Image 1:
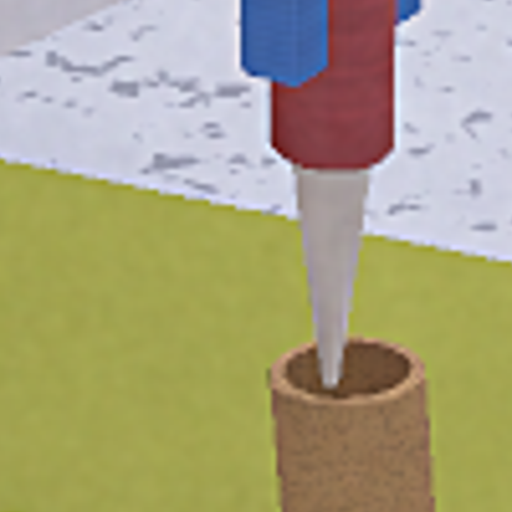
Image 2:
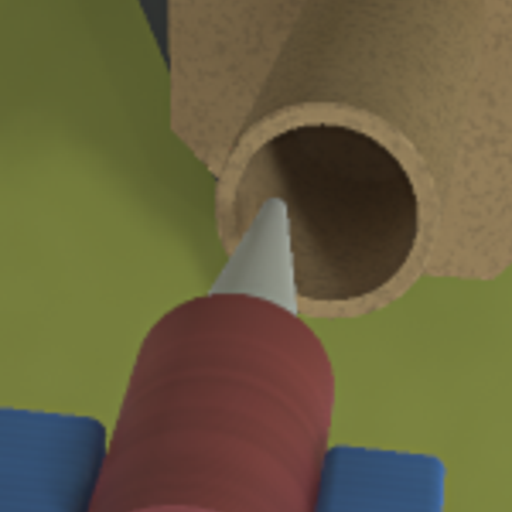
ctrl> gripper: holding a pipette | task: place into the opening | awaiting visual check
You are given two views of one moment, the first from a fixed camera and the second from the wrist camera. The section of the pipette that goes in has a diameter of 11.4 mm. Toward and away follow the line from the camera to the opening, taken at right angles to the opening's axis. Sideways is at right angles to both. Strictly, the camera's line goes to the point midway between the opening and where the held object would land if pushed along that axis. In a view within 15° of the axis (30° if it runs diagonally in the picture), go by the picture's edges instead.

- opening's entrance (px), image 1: [347, 369]
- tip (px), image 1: [330, 382]
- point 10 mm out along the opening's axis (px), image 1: [342, 306]
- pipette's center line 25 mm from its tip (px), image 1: [331, 220]
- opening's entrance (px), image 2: [326, 214]
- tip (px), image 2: [274, 208]
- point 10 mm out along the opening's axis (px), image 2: [312, 251]
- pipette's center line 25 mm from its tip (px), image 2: [248, 324]
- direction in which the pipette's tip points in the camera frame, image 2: [0.04, -0.55, 0.83]
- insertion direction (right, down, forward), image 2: [0.10, -0.50, 0.86]
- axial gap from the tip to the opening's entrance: 0 mm
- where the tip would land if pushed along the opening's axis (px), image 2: [275, 208]
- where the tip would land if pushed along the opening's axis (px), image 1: [330, 384]
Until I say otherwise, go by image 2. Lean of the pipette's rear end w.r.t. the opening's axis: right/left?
right
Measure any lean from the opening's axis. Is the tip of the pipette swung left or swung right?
It's swung left.
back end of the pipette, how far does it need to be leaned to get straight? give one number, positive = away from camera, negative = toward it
-2°
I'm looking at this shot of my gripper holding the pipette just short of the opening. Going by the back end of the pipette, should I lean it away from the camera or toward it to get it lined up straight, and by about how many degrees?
Toward the camera, 2°
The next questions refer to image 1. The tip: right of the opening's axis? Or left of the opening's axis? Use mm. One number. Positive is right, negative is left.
-3
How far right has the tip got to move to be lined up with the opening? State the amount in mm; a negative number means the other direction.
3
